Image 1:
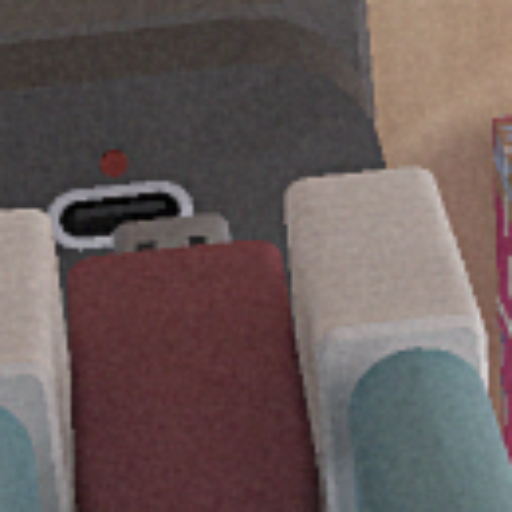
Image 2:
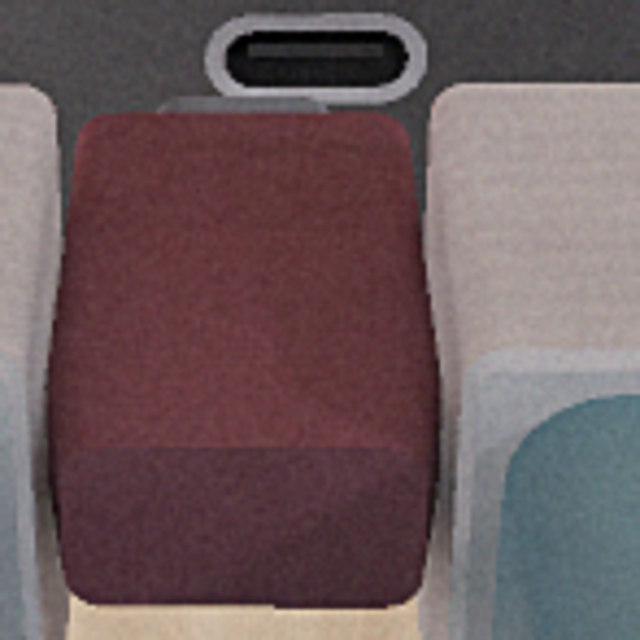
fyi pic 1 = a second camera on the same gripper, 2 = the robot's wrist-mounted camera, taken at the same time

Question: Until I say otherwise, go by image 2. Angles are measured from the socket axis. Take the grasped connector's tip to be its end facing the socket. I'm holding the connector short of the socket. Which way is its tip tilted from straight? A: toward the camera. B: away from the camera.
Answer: B
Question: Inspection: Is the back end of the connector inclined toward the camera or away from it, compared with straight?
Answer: The back end is inclined 6° toward the camera.
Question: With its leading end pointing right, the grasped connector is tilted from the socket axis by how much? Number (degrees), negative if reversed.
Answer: 0
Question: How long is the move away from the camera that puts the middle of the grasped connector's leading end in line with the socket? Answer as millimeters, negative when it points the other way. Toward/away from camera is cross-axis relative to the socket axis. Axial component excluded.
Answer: -0.7
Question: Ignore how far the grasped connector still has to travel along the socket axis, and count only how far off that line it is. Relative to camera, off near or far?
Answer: Far
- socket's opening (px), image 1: [119, 214]
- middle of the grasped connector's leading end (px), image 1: [170, 230]
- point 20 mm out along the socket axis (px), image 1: [129, 367]
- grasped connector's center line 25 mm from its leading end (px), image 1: [195, 470]
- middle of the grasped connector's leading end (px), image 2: [242, 119]
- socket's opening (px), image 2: [316, 58]
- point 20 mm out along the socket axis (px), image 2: [327, 296]
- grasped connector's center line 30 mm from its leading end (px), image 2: [242, 467]
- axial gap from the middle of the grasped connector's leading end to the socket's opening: 4.4 mm
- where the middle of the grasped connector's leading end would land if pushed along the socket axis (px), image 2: [242, 72]
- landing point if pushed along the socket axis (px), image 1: [167, 200]
